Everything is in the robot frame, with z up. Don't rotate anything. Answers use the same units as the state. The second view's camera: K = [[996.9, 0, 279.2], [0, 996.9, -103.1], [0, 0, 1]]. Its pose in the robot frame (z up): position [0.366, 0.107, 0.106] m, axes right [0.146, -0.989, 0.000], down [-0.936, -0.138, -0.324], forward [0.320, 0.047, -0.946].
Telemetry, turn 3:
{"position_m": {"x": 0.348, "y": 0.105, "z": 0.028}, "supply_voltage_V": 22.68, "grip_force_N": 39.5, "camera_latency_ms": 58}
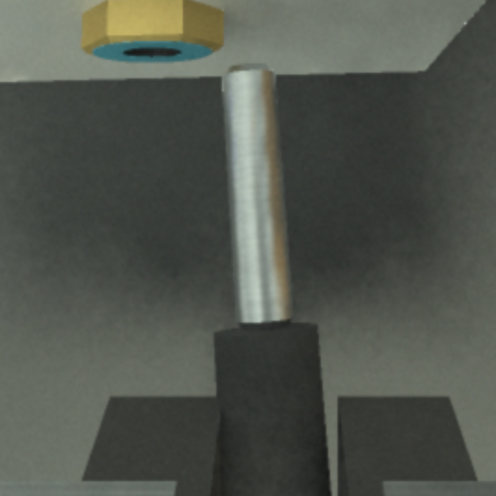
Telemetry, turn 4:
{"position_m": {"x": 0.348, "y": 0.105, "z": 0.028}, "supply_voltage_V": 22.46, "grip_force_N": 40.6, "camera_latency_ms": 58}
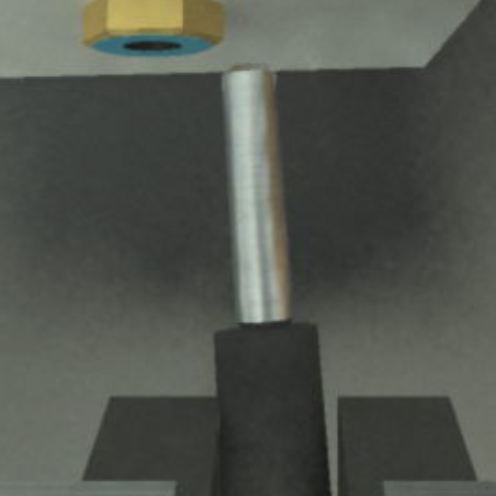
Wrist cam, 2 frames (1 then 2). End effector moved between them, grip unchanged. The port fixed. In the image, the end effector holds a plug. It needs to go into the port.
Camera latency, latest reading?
58 ms
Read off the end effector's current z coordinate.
0.028
